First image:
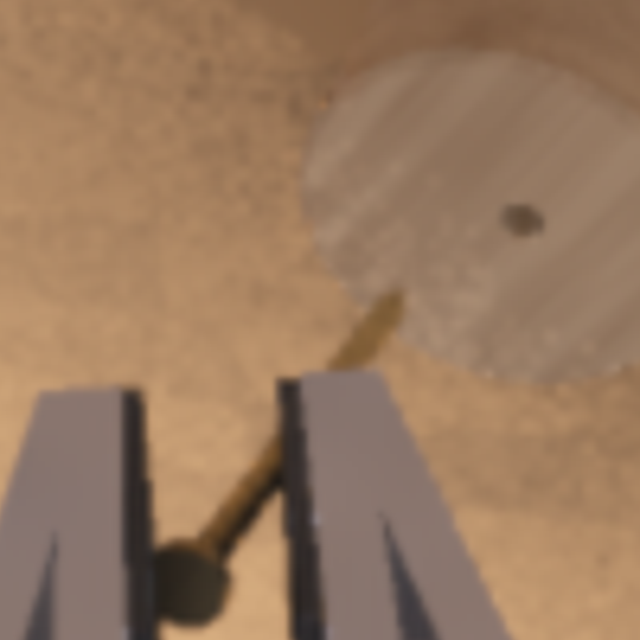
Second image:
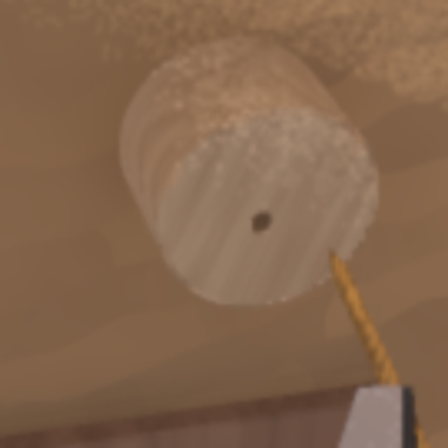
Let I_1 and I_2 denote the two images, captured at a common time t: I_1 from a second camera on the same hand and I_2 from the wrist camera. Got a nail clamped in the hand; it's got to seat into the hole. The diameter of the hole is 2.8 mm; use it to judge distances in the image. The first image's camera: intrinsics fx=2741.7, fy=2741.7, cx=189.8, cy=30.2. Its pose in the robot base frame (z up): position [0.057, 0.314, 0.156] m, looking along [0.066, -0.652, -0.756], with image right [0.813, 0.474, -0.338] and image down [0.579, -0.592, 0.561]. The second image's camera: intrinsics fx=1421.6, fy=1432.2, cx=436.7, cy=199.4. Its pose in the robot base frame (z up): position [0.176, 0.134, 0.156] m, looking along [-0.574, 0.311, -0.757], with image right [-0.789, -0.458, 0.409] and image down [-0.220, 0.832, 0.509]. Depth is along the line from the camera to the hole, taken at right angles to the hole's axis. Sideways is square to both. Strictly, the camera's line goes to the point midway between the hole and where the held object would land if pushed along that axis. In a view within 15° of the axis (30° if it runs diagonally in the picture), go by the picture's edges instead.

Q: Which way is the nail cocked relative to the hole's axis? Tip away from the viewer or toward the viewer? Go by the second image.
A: toward
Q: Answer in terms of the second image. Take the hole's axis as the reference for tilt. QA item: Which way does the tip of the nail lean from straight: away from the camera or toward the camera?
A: The tip leans 18° toward the camera.
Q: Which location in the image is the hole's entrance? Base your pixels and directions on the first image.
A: (521, 222)
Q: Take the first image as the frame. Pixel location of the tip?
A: (404, 290)
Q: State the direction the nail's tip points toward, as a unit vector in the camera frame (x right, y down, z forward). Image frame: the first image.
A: [0.33, -0.26, 0.91]
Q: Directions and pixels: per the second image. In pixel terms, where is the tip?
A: (329, 248)
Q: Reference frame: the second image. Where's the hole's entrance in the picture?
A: (261, 223)
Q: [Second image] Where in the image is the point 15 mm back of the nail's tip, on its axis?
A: (377, 353)
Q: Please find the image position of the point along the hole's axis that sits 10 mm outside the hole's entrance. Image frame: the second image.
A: (289, 269)
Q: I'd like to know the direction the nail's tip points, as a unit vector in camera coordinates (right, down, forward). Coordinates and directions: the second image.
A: [-0.39, -0.75, 0.52]
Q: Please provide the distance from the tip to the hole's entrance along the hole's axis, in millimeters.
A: 8.6 mm
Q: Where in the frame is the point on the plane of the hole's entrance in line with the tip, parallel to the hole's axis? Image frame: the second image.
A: (304, 210)
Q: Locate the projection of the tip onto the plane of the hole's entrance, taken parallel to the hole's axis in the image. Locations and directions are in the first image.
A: (440, 208)
